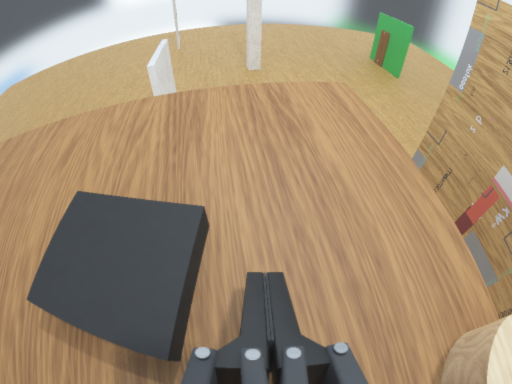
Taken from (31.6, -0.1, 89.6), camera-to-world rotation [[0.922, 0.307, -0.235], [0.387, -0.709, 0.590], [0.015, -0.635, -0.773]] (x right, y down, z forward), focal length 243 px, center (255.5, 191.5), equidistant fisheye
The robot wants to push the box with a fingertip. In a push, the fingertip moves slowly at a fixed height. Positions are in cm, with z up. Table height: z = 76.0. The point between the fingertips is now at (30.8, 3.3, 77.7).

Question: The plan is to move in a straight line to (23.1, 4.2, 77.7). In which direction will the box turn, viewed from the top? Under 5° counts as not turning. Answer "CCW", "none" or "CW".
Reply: CCW

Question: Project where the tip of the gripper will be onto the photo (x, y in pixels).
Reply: (151, 222)

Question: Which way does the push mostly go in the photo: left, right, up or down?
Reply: left

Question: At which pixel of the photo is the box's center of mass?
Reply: (113, 265)

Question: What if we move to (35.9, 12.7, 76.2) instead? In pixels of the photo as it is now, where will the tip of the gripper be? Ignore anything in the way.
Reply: (371, 201)

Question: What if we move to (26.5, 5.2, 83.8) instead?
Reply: (183, 145)
